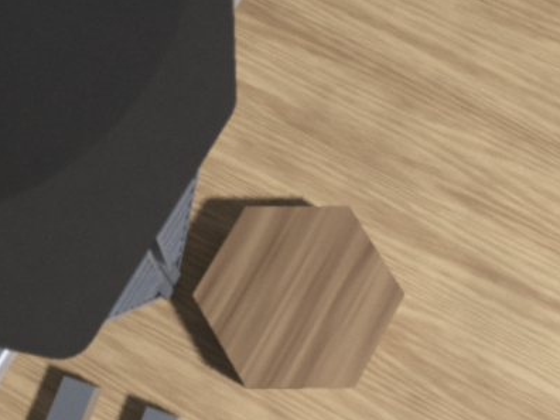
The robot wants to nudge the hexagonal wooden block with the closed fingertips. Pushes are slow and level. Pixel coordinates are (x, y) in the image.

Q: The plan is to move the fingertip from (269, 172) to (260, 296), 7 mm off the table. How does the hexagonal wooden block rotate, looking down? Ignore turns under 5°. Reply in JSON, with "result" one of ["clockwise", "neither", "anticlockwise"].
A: {"result": "anticlockwise"}

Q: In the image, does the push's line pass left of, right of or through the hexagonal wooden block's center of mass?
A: Left of it

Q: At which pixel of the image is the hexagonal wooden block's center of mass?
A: (296, 299)

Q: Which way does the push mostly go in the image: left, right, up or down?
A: down
